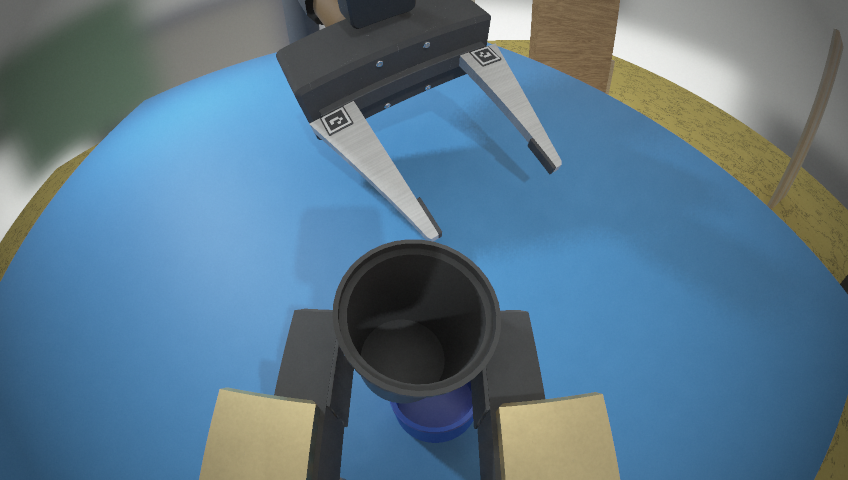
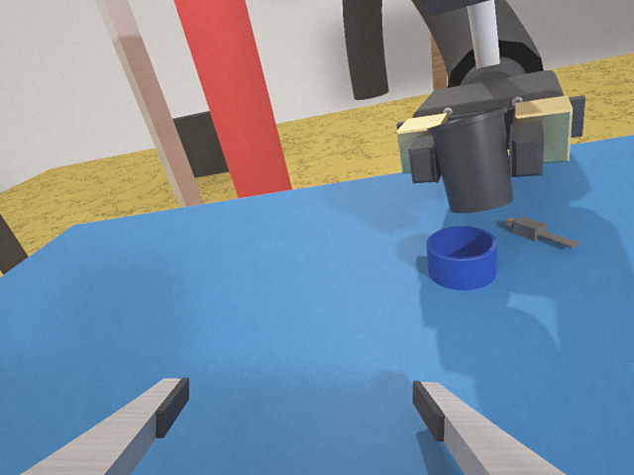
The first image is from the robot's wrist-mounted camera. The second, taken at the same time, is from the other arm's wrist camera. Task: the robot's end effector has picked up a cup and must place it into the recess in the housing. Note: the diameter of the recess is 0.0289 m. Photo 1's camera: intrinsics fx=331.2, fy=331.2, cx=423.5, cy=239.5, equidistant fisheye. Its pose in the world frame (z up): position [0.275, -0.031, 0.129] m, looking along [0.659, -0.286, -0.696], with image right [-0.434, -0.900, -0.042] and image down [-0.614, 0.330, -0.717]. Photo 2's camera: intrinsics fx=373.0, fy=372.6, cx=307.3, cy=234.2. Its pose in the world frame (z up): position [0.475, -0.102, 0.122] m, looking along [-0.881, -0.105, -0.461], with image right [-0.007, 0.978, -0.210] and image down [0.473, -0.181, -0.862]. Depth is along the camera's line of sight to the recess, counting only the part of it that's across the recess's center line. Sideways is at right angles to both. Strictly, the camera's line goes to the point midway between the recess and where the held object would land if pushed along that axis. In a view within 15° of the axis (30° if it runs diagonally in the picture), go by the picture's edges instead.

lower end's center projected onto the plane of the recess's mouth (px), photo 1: [408, 384]
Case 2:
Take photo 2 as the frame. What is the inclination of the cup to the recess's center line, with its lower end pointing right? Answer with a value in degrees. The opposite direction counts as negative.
9.0
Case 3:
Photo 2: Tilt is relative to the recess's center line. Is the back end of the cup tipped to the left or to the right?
left
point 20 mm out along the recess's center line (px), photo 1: [434, 365]
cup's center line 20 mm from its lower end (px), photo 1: [409, 340]
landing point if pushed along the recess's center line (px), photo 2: [480, 244]
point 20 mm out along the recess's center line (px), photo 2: [459, 205]
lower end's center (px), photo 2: [480, 204]
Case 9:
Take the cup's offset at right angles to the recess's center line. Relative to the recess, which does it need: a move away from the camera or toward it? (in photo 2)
away
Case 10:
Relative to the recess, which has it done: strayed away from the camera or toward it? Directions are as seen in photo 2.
toward
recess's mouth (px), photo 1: [435, 388]
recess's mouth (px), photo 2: [460, 241]
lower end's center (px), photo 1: [402, 359]
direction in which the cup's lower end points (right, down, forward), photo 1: [-0.14, 0.56, 0.82]
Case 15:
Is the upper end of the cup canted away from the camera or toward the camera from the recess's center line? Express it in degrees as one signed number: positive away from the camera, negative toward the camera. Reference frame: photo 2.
12.7
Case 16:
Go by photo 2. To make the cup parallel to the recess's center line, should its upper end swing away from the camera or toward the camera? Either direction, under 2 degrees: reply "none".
toward
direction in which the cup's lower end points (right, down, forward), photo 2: [0.27, 0.94, 0.21]
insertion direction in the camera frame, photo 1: [0.04, 0.72, 0.70]
